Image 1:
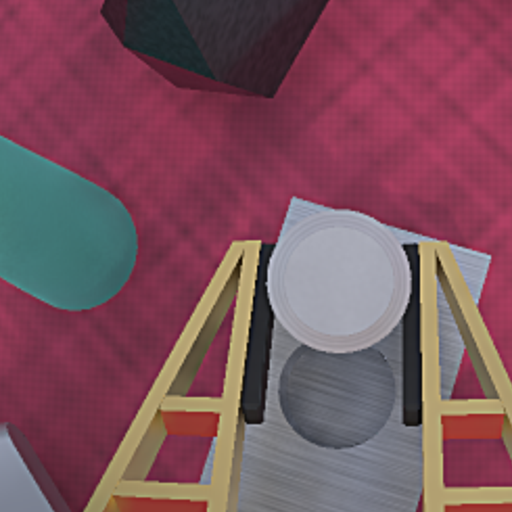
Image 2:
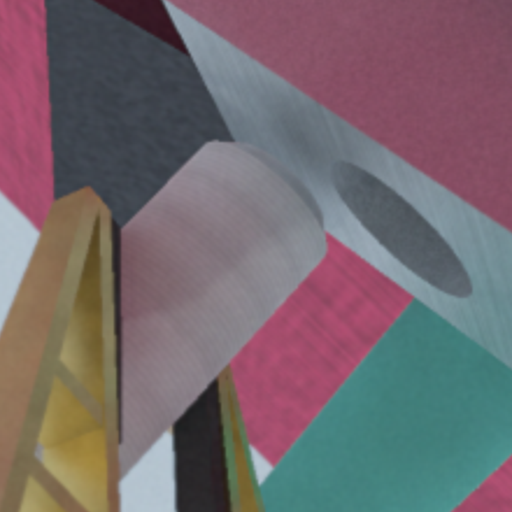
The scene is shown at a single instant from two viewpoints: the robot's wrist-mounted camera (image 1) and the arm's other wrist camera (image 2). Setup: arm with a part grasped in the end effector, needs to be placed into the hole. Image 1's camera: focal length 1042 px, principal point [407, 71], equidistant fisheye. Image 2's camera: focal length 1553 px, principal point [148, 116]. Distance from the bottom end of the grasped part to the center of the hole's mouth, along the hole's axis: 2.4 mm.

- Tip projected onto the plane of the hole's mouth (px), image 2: [293, 170]
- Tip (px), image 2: [276, 187]
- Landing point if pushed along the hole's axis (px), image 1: [339, 282]
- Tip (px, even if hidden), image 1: [338, 280]
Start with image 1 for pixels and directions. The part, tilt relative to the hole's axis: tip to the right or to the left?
Left
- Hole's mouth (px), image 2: [398, 229]
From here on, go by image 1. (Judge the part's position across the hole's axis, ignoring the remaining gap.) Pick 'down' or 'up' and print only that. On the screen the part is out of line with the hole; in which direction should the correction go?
down
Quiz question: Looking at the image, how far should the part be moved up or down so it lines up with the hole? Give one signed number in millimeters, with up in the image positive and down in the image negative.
-15.9 mm
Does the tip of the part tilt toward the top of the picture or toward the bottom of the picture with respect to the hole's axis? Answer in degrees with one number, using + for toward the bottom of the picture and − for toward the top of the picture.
-7
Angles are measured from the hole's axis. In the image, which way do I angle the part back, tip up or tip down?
Tip down
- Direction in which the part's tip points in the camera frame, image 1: [-0.07, 0.20, 0.98]
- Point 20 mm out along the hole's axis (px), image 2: [242, 389]
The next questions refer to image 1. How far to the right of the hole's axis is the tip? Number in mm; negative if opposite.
0.2
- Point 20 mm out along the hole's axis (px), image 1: [326, 388]
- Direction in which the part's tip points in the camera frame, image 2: [0.67, -0.66, 0.34]
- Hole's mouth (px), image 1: [336, 390]
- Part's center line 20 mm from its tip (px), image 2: [137, 334]
